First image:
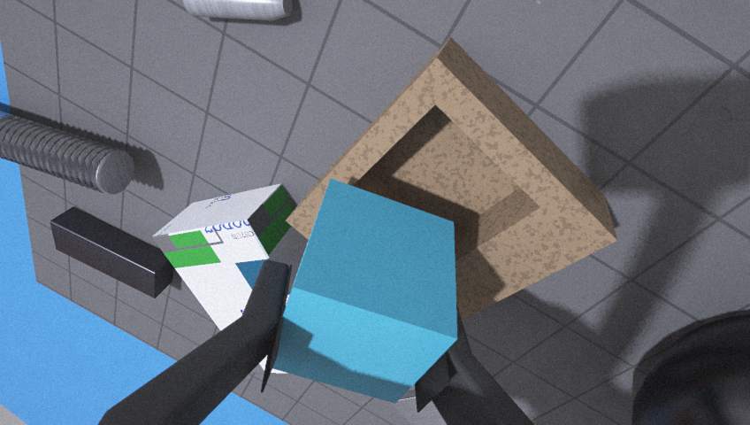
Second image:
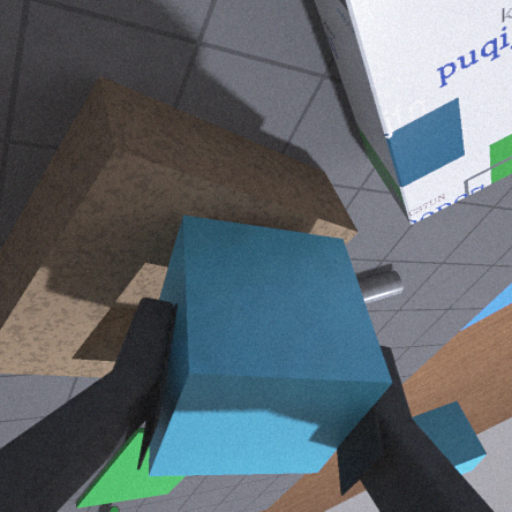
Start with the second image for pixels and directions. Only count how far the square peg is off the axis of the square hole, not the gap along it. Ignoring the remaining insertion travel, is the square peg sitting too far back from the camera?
No.

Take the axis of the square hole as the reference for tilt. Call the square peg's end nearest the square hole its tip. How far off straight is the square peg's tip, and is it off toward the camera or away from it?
7°, away from the camera

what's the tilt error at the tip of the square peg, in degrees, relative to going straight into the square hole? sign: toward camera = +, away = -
-7°

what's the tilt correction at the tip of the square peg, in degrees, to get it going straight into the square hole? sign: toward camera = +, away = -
+7°

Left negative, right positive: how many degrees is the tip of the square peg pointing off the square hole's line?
9°

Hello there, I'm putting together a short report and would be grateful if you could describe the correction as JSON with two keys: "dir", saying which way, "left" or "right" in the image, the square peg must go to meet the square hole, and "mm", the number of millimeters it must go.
{"dir": "left", "mm": 19.7}

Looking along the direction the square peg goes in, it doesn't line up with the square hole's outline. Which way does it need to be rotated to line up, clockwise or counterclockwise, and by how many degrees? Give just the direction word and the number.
clockwise 19

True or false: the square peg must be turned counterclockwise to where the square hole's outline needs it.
False

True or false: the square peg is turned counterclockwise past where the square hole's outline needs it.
True
